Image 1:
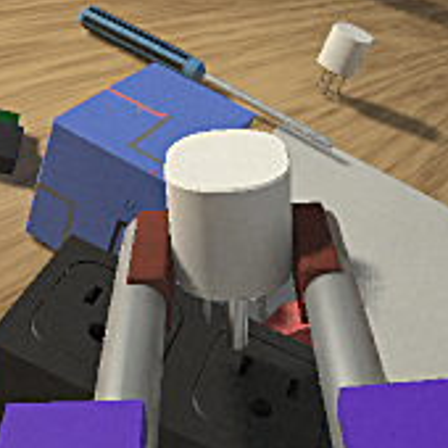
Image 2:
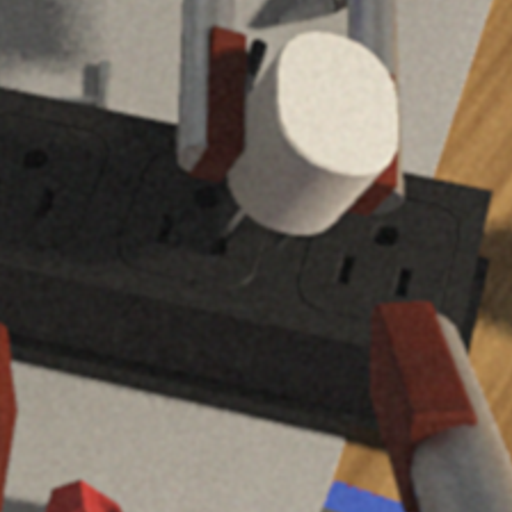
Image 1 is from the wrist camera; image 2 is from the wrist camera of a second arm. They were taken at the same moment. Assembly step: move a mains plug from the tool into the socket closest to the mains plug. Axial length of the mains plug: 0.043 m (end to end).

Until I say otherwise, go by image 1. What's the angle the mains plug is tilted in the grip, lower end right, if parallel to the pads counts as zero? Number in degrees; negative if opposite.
0
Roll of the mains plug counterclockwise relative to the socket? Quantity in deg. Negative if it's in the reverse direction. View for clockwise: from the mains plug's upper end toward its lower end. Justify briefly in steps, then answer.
Across its lower end, its midline runs from (205, 330) to (267, 327)
Matched to the socket, that would run from (207, 325) to (267, 332)
So it's rolled about 16° counterclockwise
Answer: 16
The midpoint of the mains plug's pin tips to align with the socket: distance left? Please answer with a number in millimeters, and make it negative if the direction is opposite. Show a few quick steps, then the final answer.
Lower end at (236, 328), socket at (265, 390)
Gap along the axis ≈ 11.1 mm
Pushed straight in, it lands at (220, 361)
Its miss has a component of 53.7 px left
Scale that way ≈ 4.21 px/mm
Offset = 53.7 / 4.21 = 12.8 mm
Answer: -12.8
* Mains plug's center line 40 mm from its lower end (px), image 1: (228, 169)
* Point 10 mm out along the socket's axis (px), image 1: (282, 362)
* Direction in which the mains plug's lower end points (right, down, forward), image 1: [0.01, 0.85, 0.53]
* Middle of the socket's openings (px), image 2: (200, 216)
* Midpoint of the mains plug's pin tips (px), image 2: (250, 209)
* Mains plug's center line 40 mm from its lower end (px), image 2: (331, 109)
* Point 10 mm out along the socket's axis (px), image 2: (197, 189)
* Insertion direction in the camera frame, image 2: [-0.01, 0.46, 0.89]
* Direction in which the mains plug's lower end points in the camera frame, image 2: [-0.41, 0.33, 0.85]
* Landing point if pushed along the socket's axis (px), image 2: (251, 239)
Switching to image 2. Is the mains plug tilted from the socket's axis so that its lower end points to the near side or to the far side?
Far side
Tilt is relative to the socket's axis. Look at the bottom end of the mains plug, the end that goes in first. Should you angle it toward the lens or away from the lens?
toward
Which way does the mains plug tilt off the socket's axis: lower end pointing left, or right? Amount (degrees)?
Left, 23°
